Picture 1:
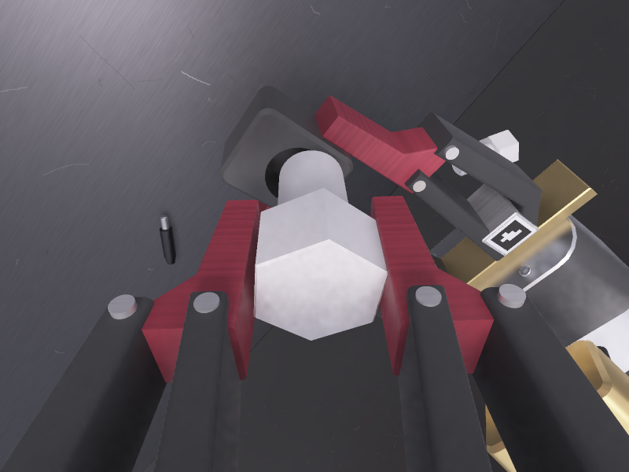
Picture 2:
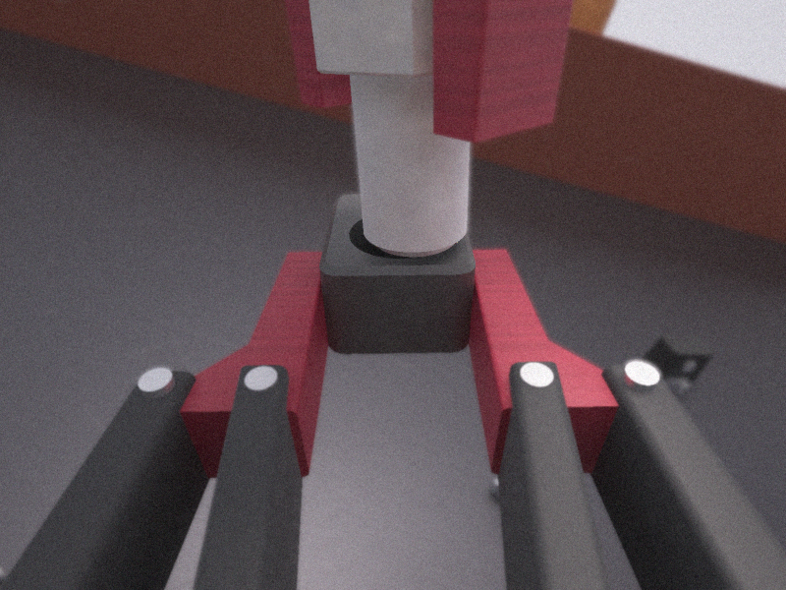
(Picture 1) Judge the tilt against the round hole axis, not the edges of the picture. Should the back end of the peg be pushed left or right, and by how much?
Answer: Right, 3°
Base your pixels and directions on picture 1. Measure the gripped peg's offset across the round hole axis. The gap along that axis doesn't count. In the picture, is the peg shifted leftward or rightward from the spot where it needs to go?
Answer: It's shifted rightward.
